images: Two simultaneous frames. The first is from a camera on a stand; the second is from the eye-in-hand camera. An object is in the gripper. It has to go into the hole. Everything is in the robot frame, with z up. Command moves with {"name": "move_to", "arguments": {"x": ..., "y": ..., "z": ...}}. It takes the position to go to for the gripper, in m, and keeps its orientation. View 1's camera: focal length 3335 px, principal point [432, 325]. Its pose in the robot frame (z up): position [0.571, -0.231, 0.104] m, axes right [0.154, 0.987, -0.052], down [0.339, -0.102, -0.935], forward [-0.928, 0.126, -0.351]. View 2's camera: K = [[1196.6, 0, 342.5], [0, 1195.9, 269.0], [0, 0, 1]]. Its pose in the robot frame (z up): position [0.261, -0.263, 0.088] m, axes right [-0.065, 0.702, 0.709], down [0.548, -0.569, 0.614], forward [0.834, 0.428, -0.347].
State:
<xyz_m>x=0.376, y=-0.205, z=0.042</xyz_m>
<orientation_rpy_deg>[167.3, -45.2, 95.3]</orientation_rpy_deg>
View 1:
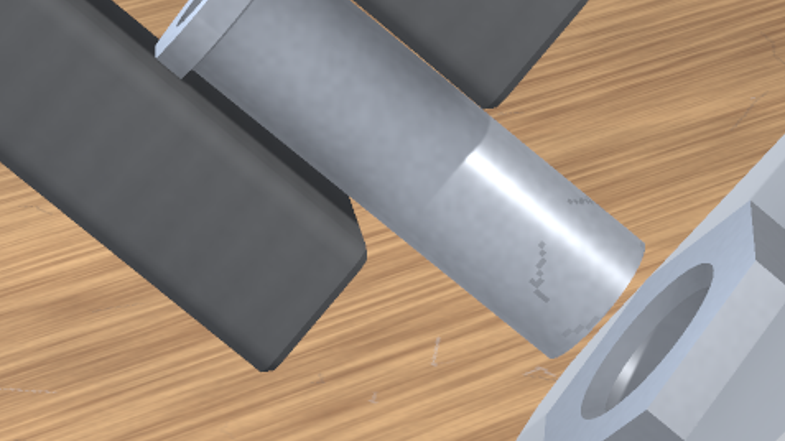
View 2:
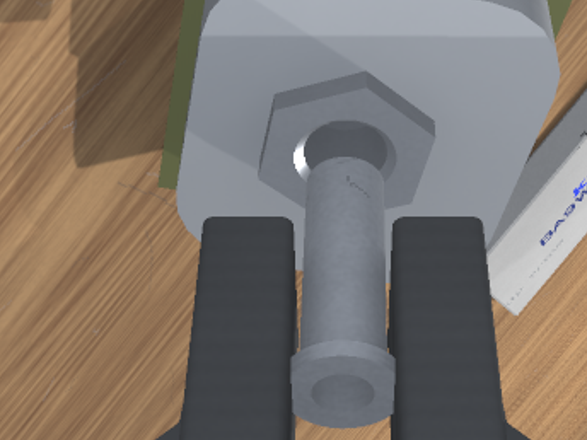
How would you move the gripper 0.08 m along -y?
{"name": "move_to", "arguments": {"x": 0.376, "y": -0.285, "z": 0.042}}

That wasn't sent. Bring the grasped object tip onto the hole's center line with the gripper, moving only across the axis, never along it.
{"name": "move_to", "arguments": {"x": 0.376, "y": -0.205, "z": 0.042}}
